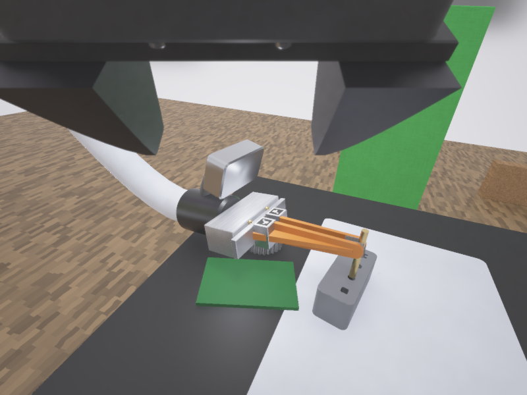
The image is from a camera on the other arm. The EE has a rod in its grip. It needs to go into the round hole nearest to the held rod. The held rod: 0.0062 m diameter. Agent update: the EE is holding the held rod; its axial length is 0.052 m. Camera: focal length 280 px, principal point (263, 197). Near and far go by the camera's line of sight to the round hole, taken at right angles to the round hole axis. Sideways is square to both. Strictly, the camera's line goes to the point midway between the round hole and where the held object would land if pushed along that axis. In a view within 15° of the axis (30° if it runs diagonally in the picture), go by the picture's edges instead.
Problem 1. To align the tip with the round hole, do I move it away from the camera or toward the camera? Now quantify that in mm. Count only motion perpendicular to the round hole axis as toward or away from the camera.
0.0 mm
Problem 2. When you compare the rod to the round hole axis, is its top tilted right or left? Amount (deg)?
Left, 0.3°
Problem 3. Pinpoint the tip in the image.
(352, 275)
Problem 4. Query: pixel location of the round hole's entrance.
(351, 277)
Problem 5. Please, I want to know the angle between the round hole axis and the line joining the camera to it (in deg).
49.0°
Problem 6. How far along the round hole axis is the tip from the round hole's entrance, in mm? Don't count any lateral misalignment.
2.0 mm
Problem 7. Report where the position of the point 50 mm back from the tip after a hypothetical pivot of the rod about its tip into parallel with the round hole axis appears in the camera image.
(365, 232)
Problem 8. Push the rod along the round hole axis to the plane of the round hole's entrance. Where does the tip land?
(351, 277)
